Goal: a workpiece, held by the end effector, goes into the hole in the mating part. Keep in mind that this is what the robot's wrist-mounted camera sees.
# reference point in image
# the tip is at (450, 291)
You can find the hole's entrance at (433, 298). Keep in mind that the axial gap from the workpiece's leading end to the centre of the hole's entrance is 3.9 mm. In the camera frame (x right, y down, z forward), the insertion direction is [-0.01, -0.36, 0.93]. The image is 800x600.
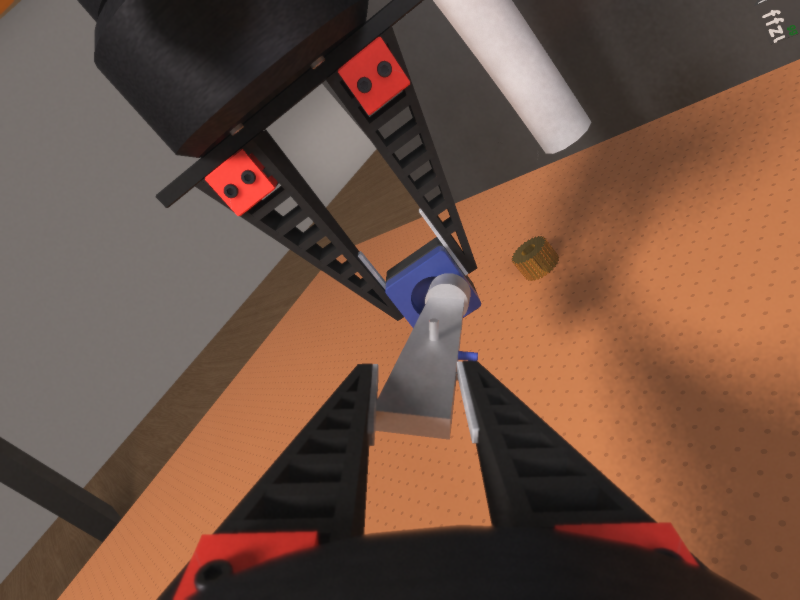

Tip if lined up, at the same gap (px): (434, 301)

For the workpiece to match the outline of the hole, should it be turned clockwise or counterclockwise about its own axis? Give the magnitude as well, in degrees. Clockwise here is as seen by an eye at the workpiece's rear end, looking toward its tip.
34° counterclockwise

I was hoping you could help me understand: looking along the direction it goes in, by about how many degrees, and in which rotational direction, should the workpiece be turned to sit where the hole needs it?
34° counterclockwise
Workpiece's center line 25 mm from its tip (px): (440, 323)

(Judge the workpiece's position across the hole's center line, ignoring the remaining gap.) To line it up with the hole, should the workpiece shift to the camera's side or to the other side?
the other side

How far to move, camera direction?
2.6 mm away from the camera.
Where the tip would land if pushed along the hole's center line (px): (449, 287)

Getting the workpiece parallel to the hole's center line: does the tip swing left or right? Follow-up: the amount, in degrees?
14° left

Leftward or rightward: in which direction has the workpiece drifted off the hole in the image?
Rightward

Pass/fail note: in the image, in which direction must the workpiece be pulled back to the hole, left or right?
Left

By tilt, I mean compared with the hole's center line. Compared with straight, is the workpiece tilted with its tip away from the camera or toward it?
It's tilted with its tip toward the camera.

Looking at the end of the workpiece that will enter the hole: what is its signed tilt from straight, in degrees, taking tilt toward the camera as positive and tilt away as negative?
3°
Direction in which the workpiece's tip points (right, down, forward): [0.21, -0.45, 0.87]
